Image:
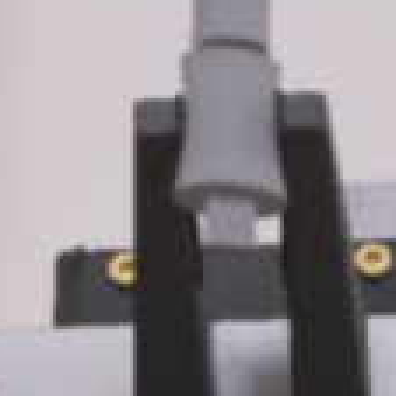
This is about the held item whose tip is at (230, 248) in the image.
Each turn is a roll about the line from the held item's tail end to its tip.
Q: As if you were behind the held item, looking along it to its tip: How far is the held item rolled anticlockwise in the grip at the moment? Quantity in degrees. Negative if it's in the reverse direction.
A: +10.2
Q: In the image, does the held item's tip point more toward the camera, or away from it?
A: Toward
